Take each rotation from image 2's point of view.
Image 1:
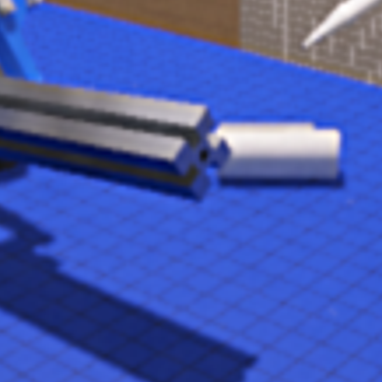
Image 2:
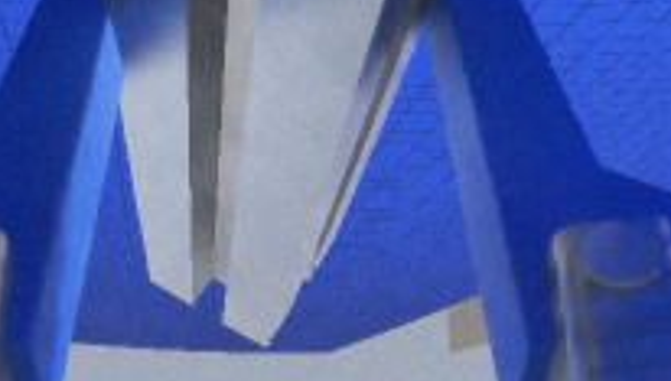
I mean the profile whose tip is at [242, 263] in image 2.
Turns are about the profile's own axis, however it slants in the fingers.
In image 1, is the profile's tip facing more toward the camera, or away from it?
toward
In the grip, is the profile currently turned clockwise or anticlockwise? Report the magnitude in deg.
30 deg clockwise
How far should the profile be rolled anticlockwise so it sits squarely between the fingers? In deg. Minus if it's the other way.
30
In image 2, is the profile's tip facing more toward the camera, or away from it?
away
